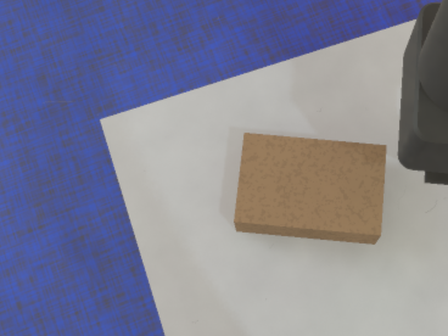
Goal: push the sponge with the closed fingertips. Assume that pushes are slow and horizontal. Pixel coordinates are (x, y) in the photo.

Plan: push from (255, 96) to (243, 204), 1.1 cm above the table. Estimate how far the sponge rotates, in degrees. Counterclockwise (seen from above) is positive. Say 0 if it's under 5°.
41
